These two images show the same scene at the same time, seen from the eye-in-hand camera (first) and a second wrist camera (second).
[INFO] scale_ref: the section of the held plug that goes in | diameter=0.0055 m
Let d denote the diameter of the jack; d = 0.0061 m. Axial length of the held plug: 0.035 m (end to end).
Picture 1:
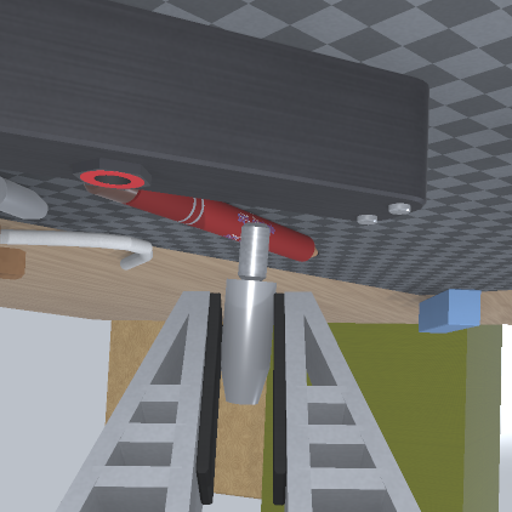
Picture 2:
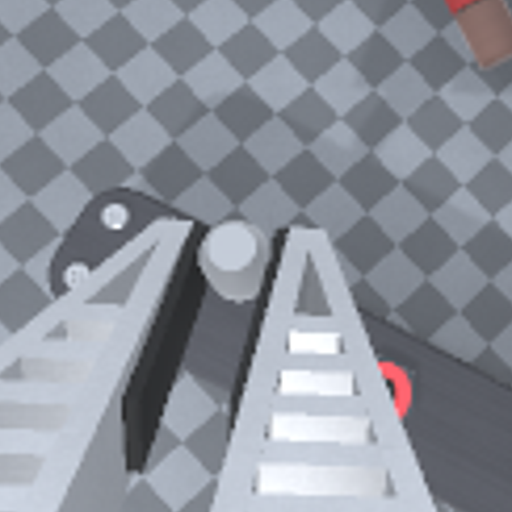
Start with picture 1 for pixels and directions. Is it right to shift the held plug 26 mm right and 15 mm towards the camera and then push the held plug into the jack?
Not yet. That move goes the wrong way. Swing the held plug's tail end 7 degrees towards the camera, pivoting on its tip. Move the held plug 26 mm left and 15 mm towards the camera. Then push it straight in.
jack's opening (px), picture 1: [112, 179]
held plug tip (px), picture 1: [256, 223]
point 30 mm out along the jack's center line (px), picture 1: [101, 359]
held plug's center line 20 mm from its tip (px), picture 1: [248, 327]
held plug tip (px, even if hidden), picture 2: [244, 278]
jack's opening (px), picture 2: [379, 393]
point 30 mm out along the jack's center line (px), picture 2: [385, 417]
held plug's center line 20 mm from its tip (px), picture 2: [237, 262]
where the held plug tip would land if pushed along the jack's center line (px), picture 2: [246, 278]
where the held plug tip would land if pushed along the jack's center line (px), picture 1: [256, 210]
